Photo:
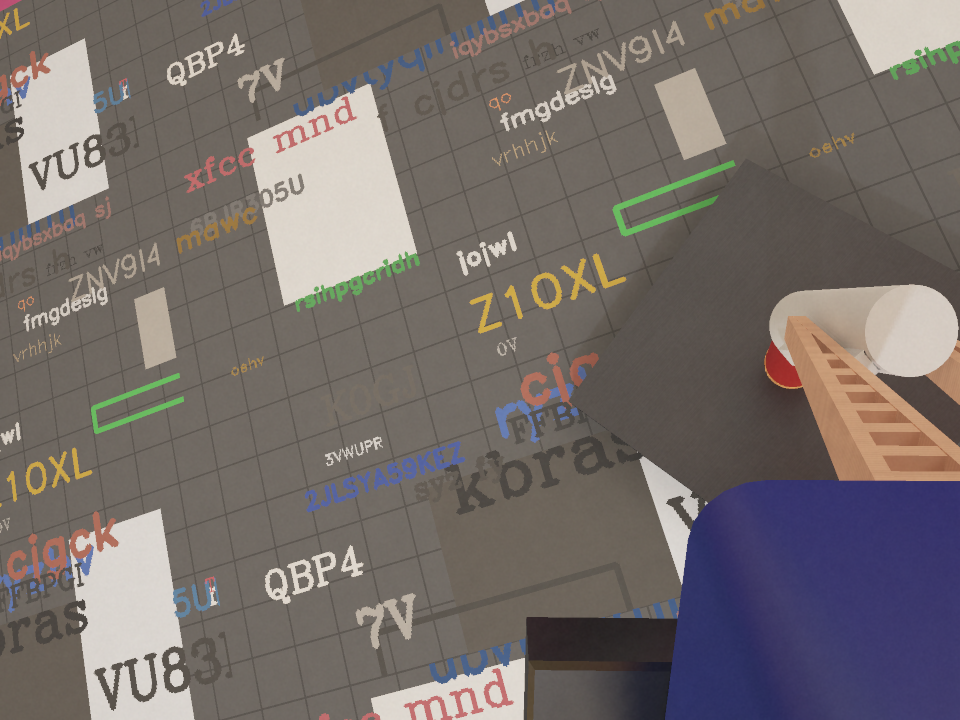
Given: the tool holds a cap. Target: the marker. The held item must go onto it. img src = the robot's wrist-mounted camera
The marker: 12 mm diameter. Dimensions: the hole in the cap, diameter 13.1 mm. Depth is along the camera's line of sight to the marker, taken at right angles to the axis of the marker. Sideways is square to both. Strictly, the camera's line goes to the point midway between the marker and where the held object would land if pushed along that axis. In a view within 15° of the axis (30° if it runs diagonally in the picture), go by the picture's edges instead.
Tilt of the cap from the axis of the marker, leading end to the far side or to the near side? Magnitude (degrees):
Far side, 6°

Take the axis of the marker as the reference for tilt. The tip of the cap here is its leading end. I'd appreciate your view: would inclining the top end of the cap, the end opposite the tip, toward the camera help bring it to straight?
No

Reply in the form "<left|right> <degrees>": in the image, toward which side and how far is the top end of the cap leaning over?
right 20

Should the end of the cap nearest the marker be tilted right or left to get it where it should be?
right

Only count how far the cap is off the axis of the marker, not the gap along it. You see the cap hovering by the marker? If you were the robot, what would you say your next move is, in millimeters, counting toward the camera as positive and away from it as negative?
-7 mm

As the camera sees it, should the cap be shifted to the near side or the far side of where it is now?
the far side
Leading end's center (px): (803, 325)
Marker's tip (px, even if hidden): (822, 306)
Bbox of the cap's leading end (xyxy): [768, 290, 837, 359]
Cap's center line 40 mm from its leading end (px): (897, 330)
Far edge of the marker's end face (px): (826, 299)
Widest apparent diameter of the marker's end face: 17 px
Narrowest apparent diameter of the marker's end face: 15 px
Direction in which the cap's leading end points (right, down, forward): [0.02, -0.07, 1.00]
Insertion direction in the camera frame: [0.28, 0.19, 0.94]
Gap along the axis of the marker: 4 mm
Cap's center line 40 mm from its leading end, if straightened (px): (830, 271)
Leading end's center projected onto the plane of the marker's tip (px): (801, 329)
